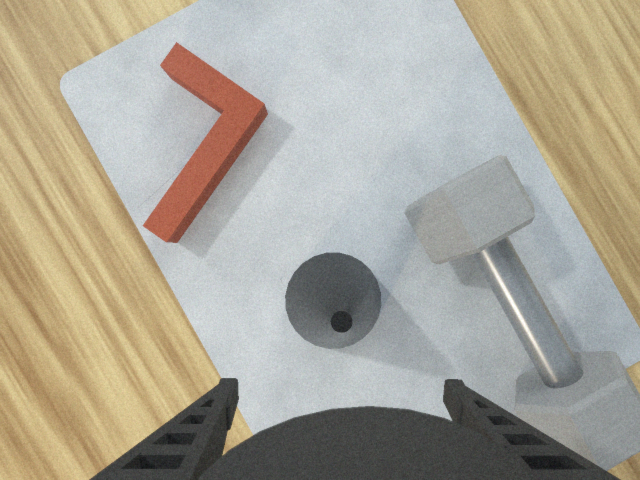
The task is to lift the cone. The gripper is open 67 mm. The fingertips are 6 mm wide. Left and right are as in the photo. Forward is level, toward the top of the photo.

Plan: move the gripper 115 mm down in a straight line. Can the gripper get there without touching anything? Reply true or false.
true
